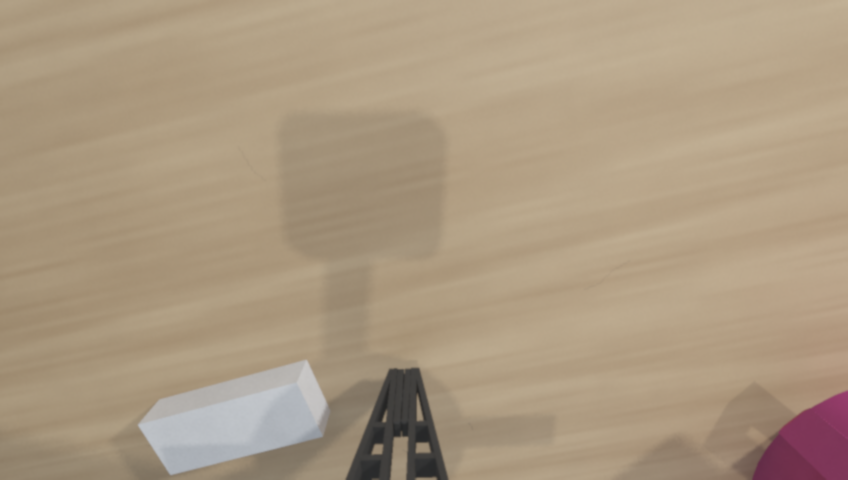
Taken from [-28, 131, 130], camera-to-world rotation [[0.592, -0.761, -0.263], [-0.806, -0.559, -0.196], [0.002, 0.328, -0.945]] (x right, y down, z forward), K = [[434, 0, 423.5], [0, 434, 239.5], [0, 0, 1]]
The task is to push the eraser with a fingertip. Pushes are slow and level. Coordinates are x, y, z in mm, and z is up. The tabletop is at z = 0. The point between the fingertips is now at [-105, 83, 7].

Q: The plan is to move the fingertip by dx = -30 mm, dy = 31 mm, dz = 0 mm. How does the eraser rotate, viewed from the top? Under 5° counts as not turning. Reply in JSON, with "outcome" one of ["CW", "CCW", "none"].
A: {"outcome": "CCW"}

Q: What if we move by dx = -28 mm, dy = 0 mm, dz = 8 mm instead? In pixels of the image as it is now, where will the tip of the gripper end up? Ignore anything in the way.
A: [355, 446]
